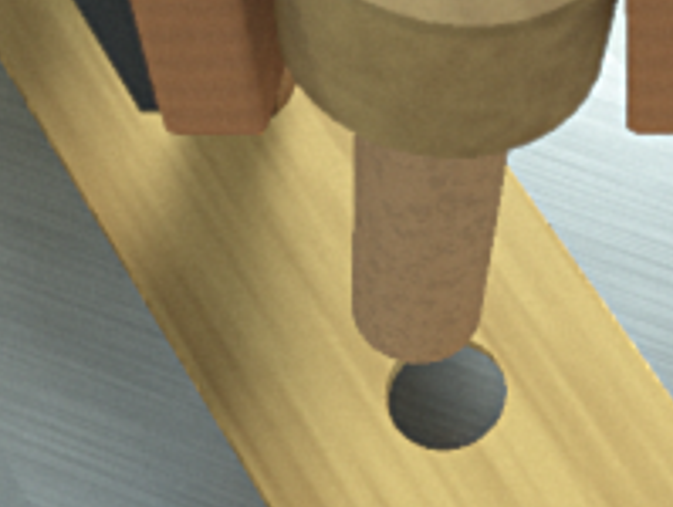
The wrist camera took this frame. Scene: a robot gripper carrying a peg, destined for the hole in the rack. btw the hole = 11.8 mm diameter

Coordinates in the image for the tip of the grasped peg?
(416, 306)

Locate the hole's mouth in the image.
(445, 392)

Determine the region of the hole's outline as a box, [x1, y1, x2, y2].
[385, 336, 506, 450]

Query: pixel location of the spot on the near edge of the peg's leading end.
(436, 361)

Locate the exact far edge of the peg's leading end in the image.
(398, 252)

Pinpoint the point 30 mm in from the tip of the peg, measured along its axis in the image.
(437, 82)

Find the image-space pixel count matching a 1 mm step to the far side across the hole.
9.6

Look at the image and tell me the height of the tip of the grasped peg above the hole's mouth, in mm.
21.9 mm

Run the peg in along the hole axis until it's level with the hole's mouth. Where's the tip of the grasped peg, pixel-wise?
(446, 394)

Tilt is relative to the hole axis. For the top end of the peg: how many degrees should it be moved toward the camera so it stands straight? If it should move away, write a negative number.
+3°

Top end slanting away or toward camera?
away

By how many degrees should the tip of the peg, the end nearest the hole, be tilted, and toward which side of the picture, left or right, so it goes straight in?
12° to the right

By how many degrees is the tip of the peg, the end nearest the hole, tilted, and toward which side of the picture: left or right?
12° to the left

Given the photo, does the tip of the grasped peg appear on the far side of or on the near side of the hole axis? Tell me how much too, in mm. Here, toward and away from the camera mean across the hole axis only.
Near side, 0.2 mm
